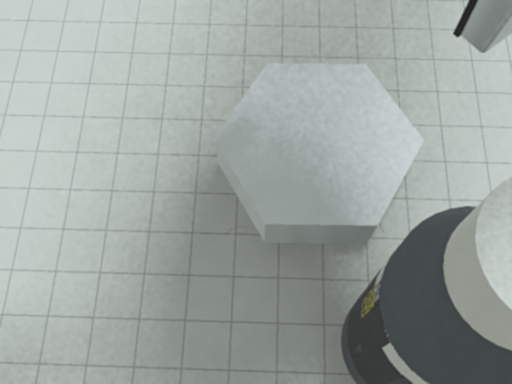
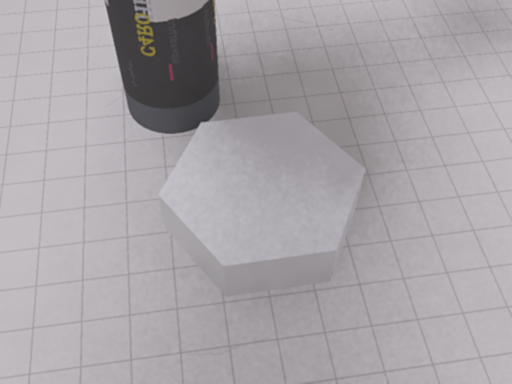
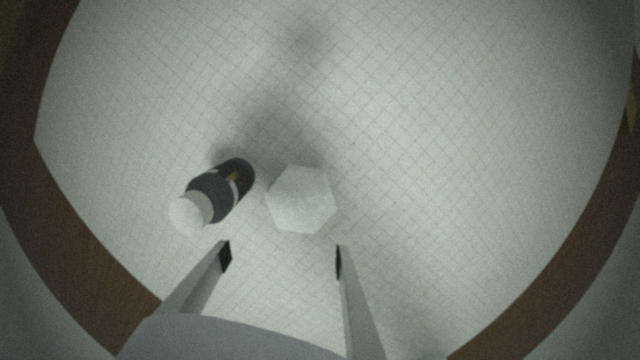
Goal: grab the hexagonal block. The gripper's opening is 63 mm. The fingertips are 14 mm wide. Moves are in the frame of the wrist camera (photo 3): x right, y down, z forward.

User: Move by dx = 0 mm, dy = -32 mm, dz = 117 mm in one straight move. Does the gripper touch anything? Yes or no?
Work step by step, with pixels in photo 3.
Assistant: Path of the gripper's tip: (281, 253) to (299, 190)
Height above the table: 122 mm to 1 mm
After 102 mm, a finger hits the hexagonal block at (266, 201).
Answer: Yes

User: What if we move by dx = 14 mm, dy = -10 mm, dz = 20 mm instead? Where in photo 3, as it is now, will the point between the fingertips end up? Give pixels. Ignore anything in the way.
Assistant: (307, 229)

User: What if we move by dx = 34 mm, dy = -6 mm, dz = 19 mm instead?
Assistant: (337, 235)
